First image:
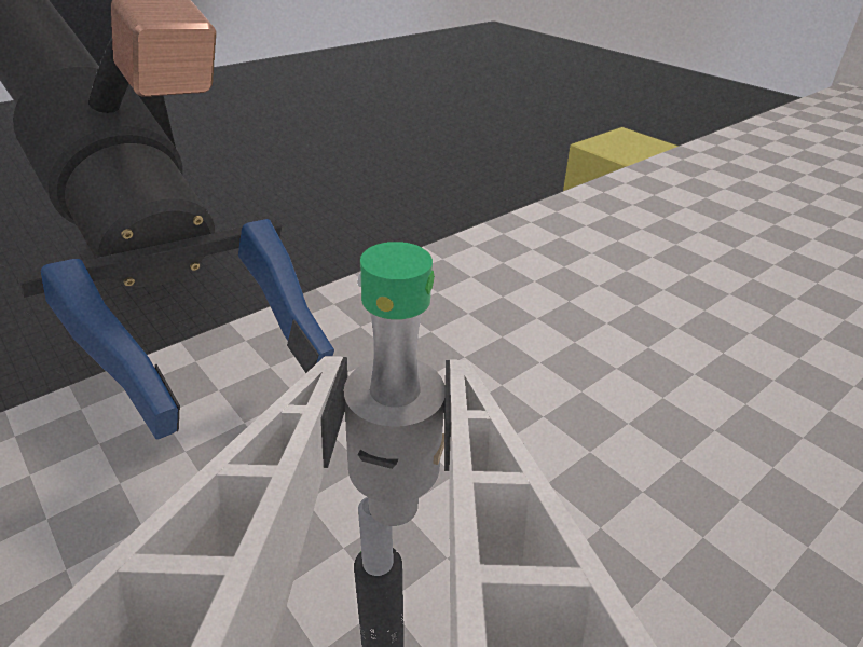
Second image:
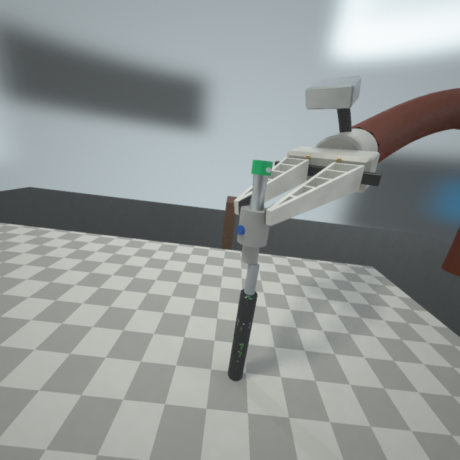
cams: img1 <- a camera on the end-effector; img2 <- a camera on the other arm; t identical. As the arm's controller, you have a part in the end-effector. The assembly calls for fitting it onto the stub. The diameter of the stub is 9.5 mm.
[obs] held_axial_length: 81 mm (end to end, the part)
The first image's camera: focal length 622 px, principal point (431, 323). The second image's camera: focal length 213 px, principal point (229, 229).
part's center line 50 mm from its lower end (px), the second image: (257, 202)
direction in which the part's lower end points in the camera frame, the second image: [-0.10, 0.95, 0.31]
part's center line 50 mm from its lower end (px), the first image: (395, 373)
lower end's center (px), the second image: (249, 260)
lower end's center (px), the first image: (393, 505)
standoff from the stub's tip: 0 mm
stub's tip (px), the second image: (254, 263)
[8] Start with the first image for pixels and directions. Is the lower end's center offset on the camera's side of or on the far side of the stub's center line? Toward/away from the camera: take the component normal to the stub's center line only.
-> camera's side
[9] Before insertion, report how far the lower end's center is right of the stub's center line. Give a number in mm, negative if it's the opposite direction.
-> 5
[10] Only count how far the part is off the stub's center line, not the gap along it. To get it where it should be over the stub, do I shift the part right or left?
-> left
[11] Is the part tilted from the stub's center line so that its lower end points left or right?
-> left
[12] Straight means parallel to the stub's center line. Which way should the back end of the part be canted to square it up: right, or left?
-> It should be canted left.
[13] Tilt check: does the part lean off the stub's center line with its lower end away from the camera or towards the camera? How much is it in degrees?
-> 0°
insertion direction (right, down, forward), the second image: [-0.12, 0.94, 0.33]
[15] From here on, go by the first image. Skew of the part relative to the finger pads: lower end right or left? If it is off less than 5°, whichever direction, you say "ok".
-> ok
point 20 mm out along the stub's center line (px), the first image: (371, 458)
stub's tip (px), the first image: (374, 505)
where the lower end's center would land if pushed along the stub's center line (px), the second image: (249, 260)
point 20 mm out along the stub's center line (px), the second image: (258, 241)
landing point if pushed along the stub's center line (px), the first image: (393, 506)
